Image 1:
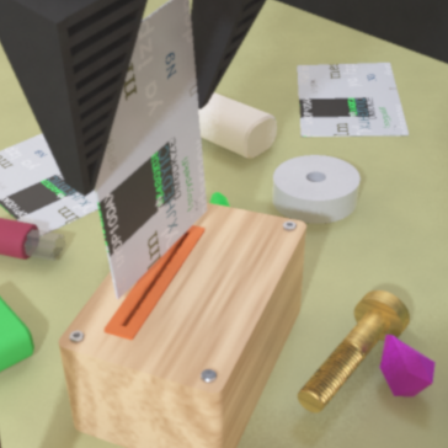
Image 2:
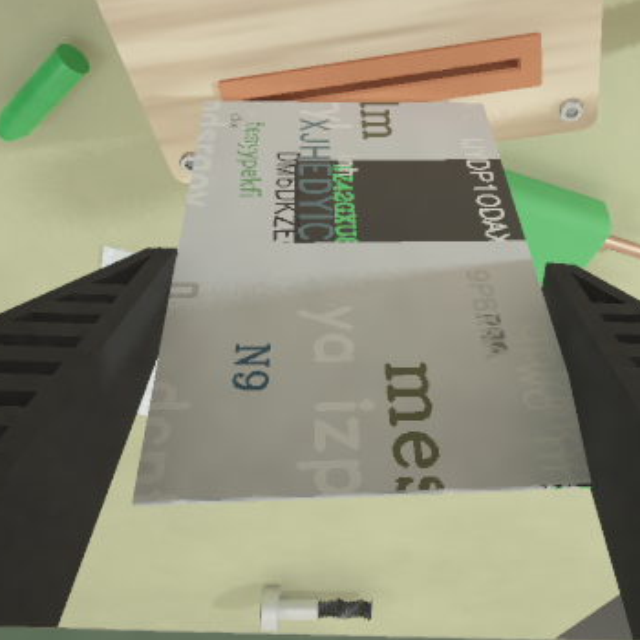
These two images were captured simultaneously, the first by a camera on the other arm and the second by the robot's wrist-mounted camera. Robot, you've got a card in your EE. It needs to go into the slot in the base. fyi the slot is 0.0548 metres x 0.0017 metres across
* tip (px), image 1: [163, 252]
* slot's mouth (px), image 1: [157, 275]
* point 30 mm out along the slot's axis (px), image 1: [152, 205]
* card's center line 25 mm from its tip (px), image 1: [156, 197]
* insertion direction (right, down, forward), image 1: [0.12, 0.78, 0.62]
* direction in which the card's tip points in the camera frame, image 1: [0.17, 0.74, 0.65]
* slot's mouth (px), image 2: [379, 84]
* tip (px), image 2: [345, 103]
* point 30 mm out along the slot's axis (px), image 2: [377, 172]
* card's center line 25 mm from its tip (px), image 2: [351, 179]
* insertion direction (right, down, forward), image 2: [0.00, -0.71, 0.70]
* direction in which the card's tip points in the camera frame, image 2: [-0.07, -0.72, 0.69]
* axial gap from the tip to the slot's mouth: 5.2 mm
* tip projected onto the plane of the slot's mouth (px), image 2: [346, 90]
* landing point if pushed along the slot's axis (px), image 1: [164, 264]
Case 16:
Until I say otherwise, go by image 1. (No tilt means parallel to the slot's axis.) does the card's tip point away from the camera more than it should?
yes
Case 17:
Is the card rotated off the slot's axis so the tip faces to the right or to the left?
right
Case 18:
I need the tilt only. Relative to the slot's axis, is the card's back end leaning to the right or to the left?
left
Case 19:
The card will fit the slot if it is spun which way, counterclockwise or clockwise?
counterclockwise
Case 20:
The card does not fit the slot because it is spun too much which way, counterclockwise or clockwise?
clockwise
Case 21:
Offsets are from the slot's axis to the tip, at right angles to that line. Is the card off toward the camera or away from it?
away
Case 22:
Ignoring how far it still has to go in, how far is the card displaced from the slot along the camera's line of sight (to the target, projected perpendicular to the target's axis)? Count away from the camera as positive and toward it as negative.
+5.9 mm
